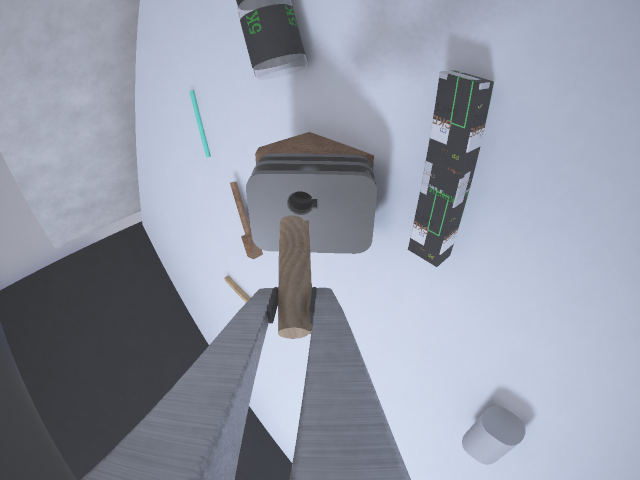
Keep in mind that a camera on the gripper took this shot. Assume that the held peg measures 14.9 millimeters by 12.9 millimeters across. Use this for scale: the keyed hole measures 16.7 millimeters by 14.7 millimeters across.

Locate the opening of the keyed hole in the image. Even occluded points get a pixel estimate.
(300, 203)
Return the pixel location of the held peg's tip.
(292, 223)
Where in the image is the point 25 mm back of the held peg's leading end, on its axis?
(292, 265)
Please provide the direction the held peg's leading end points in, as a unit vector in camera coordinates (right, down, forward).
[-0.05, -0.80, 0.59]
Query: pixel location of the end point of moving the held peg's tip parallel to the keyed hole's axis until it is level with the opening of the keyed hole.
(297, 198)
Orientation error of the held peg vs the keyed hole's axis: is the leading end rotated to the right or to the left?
left
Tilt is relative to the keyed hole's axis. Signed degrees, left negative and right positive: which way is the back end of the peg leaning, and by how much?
+9°
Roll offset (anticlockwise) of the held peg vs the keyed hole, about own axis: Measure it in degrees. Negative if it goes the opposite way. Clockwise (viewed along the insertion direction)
3
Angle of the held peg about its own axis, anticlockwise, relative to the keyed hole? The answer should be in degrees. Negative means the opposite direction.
3
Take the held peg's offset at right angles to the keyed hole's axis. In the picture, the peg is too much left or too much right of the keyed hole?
Too much left
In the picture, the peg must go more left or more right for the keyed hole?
More right
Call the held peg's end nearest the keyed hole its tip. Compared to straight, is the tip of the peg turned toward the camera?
Yes
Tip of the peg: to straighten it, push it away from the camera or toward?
Away
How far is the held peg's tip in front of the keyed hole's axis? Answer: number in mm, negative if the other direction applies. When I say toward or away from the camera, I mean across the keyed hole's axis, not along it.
2.8
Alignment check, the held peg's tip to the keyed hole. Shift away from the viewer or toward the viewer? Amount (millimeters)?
2.8 mm away
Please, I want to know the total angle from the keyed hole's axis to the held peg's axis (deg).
18
